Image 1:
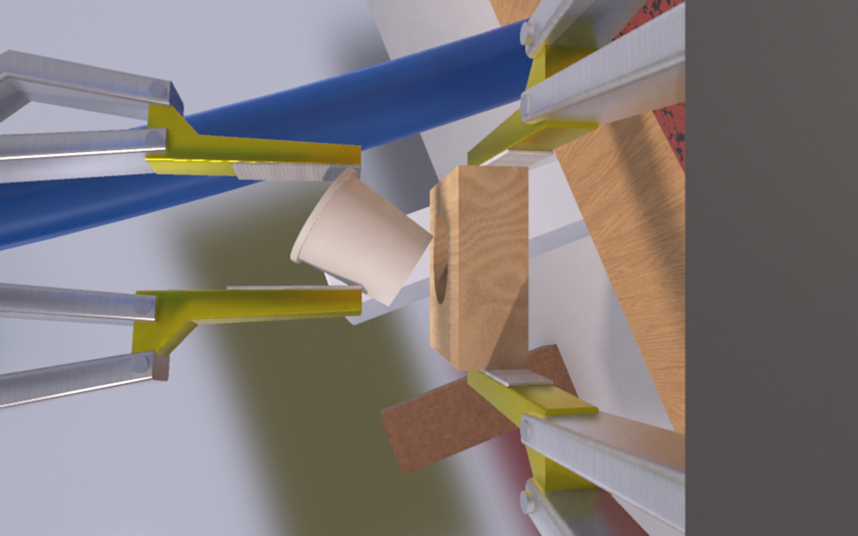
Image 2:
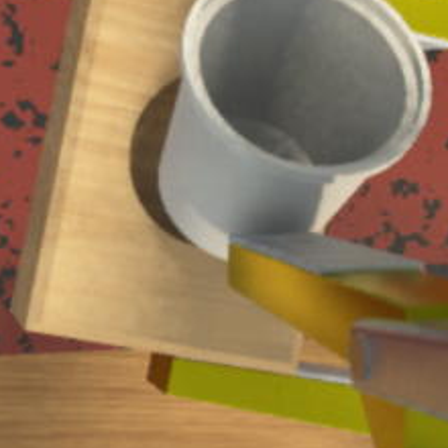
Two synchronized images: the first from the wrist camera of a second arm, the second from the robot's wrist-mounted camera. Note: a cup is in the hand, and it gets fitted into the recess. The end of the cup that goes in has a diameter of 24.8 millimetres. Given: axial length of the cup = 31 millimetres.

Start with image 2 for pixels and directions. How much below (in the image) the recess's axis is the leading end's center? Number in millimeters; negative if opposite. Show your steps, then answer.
Leading end at (242, 187), recess at (217, 158)
Gap along the axis ≈ 9.1 mm
Pushed straight in, it lands at (225, 183)
Its miss has a component of 23.3 px toward the bottom of the picture
Scale that way ≈ 6.65 px/mm
Offset = 23.3 / 6.65 = 3.5 mm
Answer: 3.5

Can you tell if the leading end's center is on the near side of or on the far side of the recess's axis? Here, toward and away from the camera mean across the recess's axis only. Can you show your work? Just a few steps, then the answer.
Image 2: leading end at (242, 187), recess at (217, 158)
Image 1: leading end at (411, 271), recess at (440, 259)
Let g be the gap along the axis, d the offset away from image 2's camera, and s the offset downward in image 2
s ≈ 3.5 mm
In image 2 it looks 4.1 mm out along the axis: 0.26 g + 0.97 d - 0.03 s = 4.1
In image 1 it looks 8.6 mm out along the axis: 0.99 g - 0.16 d - 0.01 s = 8.6
Solving: g = 9.0 mm, d = 1.9 mm
Answer: far side

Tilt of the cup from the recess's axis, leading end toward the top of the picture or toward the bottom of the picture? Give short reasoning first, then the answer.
Leading end at (242, 187)
30 mm back along its center line: (305, 69)
If it were straight, that would be at (309, 201)
The difference has a component of 130.2 px toward the top of the picture
At about 8.03 px/mm, that's 130.2 / 8.03 = 16.2 mm
Its rear end leans asin(16.2 / 30) = 33° that way, so its leading end points toward the bottom of the picture
Answer: down
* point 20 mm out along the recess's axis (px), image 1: (373, 259)
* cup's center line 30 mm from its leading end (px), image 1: (325, 216)
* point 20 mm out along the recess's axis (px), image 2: (255, 164)
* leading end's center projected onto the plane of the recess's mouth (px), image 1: (441, 271)
